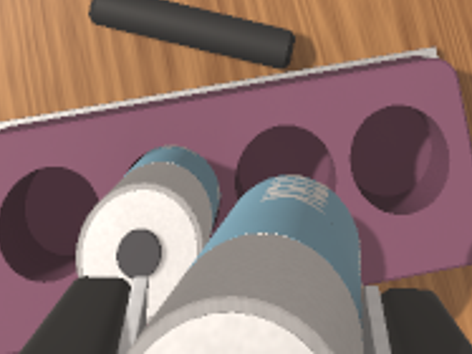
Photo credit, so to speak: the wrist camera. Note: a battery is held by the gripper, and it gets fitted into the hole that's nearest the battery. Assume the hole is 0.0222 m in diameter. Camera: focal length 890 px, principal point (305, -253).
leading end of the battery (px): (290, 251)
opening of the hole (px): (285, 180)
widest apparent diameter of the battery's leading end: 158 px
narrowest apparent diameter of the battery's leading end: 139 px
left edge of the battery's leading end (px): (221, 251)
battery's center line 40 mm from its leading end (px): (265, 334)
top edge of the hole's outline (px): (286, 125)
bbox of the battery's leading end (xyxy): [221, 174, 360, 332]
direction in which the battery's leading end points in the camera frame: [0.05, 0.32, 0.95]
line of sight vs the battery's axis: 12 deg
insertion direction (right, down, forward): [-0.04, 0.30, 0.95]

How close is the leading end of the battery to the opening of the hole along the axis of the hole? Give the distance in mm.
Can't tell exactly when looking along the axis: probably 51 to 74 mm. A side view would help.
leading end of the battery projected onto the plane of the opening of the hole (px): (283, 183)
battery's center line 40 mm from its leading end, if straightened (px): (300, 340)

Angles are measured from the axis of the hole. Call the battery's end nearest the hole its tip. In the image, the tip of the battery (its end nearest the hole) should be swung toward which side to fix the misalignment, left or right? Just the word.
left

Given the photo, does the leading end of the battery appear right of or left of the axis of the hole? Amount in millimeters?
left, 0.6 mm

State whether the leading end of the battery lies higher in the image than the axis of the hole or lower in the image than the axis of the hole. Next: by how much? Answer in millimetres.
lower, 0.7 mm

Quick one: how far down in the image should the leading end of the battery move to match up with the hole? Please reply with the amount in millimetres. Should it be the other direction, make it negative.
-0.7
